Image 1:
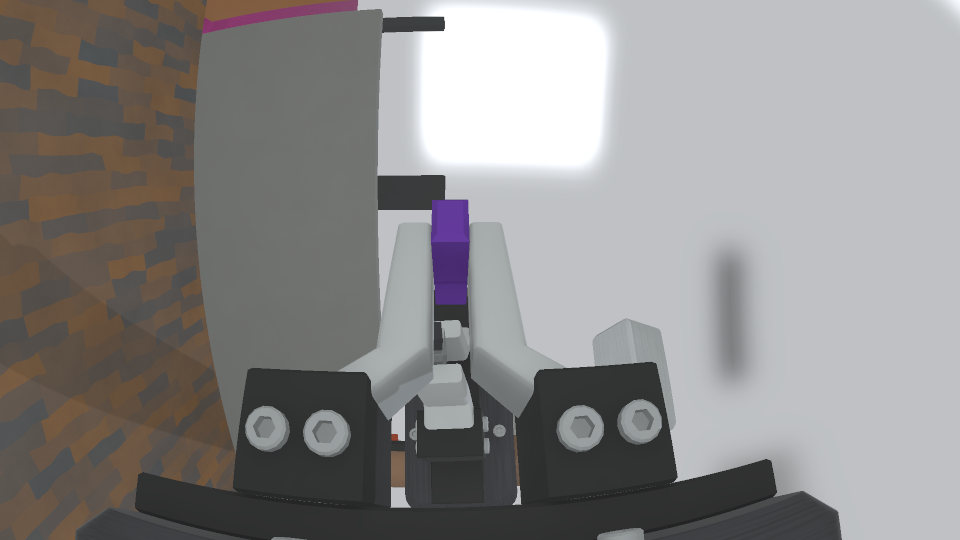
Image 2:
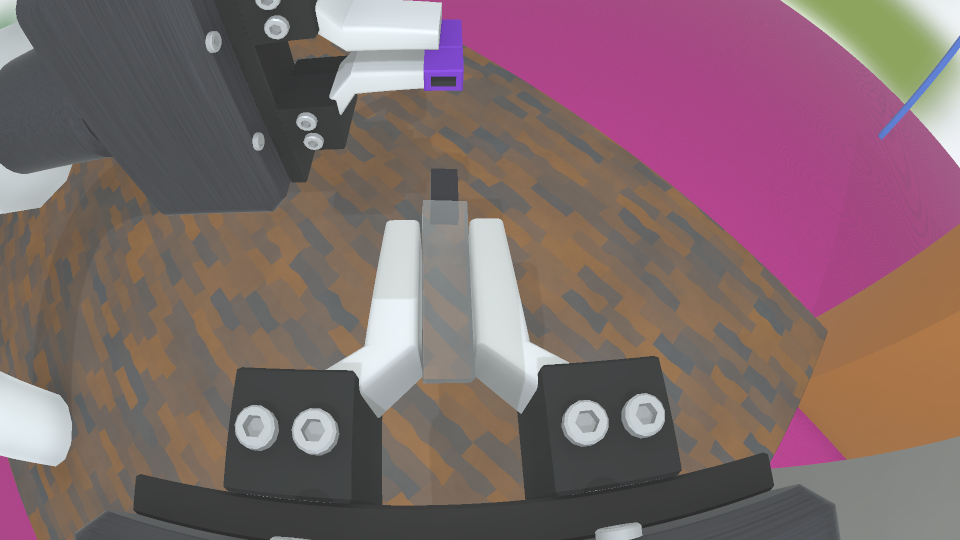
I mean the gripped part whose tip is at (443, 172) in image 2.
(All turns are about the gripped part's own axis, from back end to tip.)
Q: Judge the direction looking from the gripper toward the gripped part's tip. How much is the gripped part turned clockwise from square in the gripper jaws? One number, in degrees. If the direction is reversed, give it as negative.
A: 5.0
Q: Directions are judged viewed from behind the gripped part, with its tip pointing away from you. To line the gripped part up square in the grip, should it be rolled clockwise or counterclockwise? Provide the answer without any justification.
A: Counterclockwise
